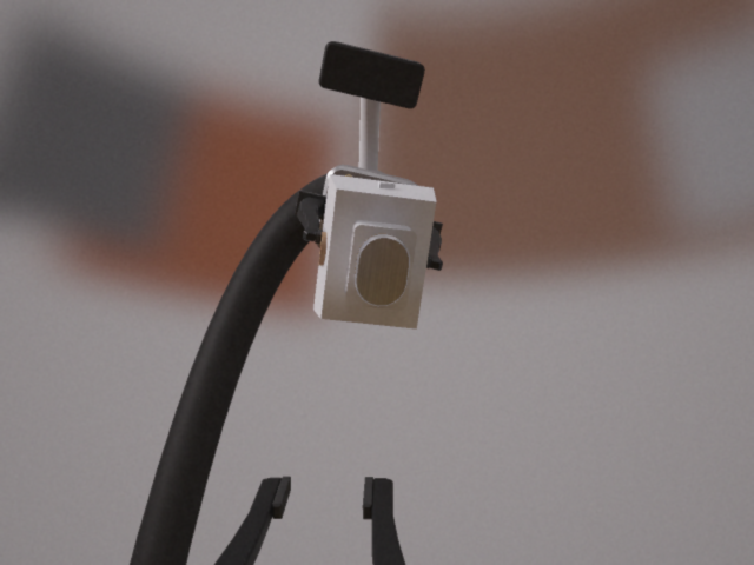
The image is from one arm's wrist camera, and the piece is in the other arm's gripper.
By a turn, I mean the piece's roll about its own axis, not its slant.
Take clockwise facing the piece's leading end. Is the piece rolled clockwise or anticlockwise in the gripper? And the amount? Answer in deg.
Anticlockwise, 6°
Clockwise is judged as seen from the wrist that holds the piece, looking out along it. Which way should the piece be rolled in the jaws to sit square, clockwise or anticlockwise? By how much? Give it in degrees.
Anticlockwise, 6°
